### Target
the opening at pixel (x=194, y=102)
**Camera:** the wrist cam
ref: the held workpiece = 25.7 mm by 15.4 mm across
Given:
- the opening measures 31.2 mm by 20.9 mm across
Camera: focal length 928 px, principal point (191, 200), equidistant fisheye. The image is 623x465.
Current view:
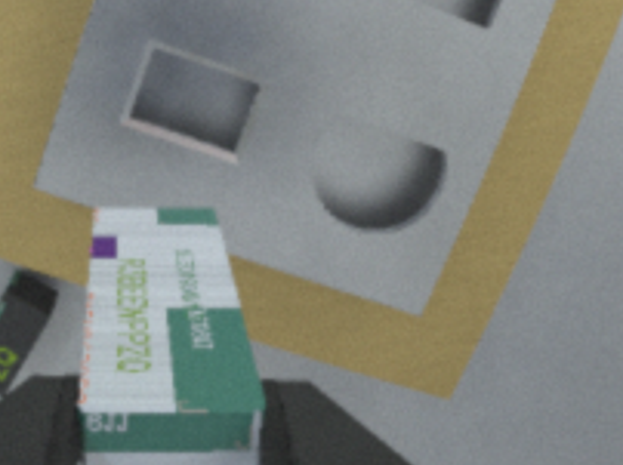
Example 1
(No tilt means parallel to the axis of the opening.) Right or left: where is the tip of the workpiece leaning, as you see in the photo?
left
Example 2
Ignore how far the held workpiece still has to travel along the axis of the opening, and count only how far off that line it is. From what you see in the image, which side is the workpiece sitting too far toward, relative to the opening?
The left
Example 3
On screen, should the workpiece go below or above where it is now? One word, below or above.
above
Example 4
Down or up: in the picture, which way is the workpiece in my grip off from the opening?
down
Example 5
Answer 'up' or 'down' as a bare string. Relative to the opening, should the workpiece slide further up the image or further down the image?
up
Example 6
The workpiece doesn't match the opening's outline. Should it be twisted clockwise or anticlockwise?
clockwise
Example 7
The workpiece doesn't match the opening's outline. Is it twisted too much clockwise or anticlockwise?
anticlockwise
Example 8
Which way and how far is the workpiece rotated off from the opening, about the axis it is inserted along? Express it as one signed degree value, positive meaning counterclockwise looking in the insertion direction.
+18.0°
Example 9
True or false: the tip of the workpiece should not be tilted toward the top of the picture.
True
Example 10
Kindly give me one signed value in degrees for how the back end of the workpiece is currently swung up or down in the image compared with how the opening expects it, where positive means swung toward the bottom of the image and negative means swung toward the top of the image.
+2.7°
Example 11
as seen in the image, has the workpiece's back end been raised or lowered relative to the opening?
it's been lowered.
